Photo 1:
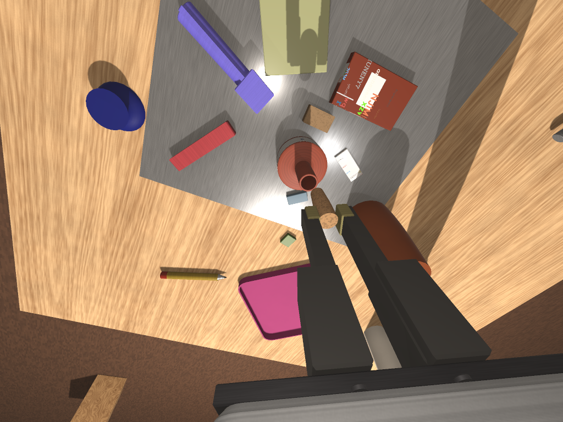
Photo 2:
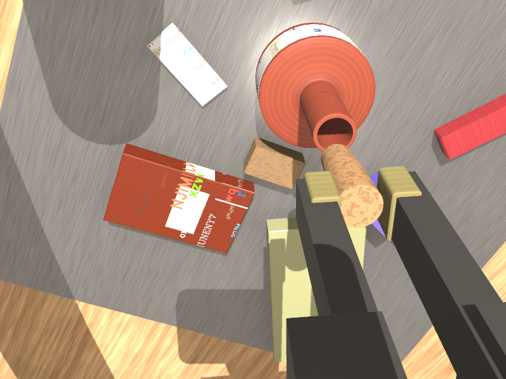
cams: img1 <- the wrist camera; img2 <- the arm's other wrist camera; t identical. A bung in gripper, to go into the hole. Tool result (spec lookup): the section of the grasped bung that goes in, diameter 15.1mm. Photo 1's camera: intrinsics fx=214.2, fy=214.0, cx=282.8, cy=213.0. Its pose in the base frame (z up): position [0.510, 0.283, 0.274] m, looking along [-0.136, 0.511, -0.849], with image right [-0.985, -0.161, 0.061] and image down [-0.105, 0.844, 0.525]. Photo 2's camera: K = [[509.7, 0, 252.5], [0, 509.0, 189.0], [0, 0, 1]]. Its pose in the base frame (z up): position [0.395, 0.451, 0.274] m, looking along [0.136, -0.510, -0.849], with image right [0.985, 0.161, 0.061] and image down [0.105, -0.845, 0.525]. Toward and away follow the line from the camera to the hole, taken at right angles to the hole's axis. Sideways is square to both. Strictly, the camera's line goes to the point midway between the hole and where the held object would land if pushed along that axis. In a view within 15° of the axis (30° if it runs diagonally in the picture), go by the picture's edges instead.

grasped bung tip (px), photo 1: x=316, y=193
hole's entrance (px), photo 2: x=335, y=134
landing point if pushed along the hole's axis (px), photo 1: x=312, y=183
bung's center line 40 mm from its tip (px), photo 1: x=327, y=220

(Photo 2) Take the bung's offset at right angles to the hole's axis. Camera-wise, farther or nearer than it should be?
Nearer

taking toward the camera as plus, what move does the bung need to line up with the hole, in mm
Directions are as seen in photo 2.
-2 mm
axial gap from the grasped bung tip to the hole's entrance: 23 mm

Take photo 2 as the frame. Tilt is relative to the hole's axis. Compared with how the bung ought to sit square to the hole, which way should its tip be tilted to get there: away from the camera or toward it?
Toward it
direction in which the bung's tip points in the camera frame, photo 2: [-0.04, -0.44, 0.90]
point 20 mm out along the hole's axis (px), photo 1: x=312, y=191
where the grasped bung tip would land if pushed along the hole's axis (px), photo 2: x=325, y=133
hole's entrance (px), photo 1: x=308, y=183
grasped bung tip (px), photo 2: x=336, y=158

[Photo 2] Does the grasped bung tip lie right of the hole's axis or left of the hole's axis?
left

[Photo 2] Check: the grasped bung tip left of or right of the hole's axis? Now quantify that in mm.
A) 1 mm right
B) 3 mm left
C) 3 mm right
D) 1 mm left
B
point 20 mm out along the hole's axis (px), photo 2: x=344, y=155
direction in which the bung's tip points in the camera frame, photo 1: [-0.08, -0.60, 0.79]
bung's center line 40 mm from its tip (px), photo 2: x=358, y=204
